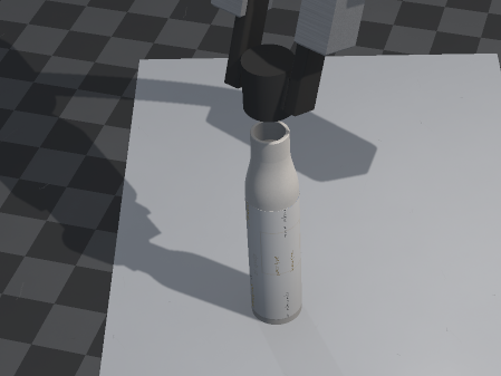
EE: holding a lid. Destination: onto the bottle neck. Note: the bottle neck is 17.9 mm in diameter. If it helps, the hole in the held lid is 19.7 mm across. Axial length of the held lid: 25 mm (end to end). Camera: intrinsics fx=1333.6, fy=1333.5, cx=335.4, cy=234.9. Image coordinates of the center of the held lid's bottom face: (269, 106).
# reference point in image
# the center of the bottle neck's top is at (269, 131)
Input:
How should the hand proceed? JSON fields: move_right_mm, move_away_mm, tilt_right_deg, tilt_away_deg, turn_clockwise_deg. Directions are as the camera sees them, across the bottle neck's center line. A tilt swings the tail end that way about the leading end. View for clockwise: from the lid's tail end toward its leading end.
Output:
{"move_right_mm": -0.5, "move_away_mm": -0.6, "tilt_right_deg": 0, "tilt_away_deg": 0, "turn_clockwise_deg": 0}
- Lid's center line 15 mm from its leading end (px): (268, 78)
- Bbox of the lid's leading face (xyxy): [243, 89, 296, 122]
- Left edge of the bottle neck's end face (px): (249, 132)
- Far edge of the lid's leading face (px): (269, 89)
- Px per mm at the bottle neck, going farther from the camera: 1.4
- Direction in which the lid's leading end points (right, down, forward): [0.00, 0.73, 0.69]
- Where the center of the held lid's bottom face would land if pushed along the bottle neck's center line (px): (270, 130)
